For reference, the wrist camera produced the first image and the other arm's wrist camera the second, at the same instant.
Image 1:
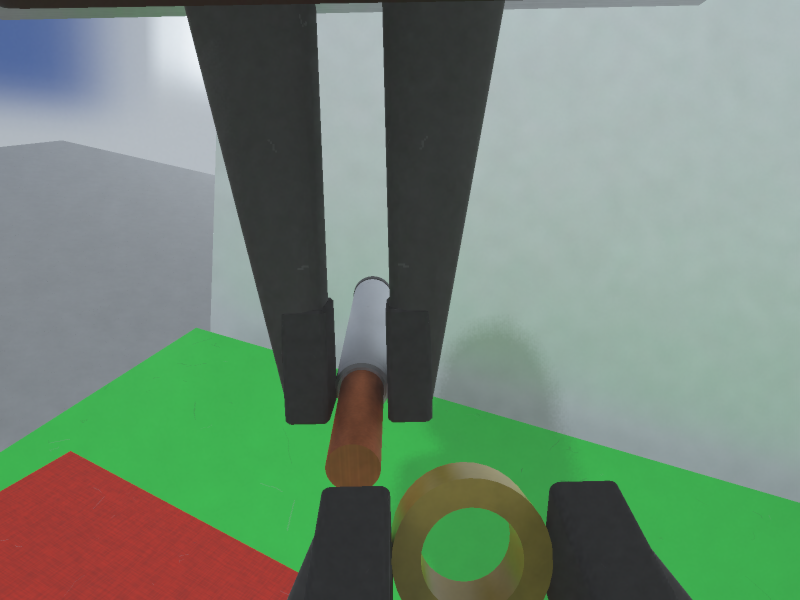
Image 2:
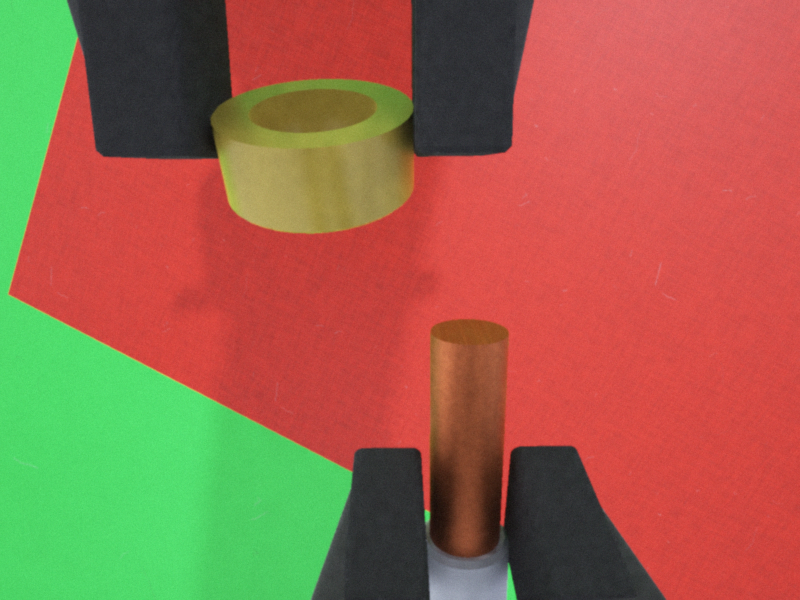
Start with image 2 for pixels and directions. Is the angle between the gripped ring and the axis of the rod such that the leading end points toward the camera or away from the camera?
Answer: away

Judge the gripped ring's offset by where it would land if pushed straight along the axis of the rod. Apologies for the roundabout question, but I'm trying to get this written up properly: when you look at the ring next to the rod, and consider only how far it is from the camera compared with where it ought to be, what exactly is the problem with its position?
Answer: It's too close to the camera

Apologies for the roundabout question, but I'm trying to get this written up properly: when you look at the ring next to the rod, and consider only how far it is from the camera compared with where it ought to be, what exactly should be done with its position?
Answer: Move it farther from the camera
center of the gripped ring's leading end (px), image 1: (463, 534)
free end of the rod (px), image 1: (353, 468)
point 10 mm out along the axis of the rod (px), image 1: (347, 514)
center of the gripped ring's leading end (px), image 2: (322, 187)
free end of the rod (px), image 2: (469, 331)
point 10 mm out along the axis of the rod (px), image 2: (471, 235)
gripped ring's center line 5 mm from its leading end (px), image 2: (316, 137)
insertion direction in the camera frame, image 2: [0.01, 0.96, 0.28]
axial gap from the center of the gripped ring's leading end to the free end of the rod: 0.0148 m
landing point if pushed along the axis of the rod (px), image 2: (329, 334)
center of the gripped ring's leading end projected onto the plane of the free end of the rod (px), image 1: (452, 462)
